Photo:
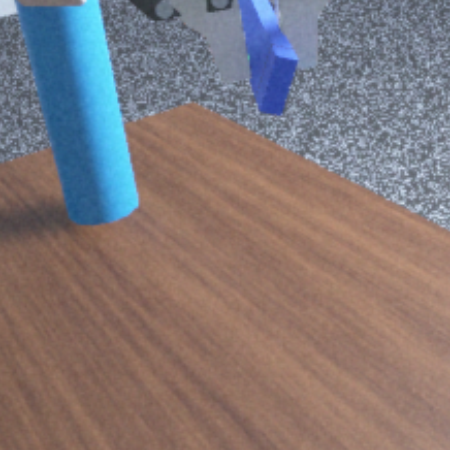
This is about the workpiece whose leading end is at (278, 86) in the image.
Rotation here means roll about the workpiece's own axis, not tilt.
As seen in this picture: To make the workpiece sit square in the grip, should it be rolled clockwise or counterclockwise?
counterclockwise

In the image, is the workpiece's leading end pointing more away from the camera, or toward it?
toward

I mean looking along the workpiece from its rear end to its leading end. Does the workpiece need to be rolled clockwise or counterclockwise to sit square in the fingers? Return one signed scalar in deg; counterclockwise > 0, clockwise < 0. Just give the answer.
-25

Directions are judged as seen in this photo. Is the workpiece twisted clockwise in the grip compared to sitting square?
yes
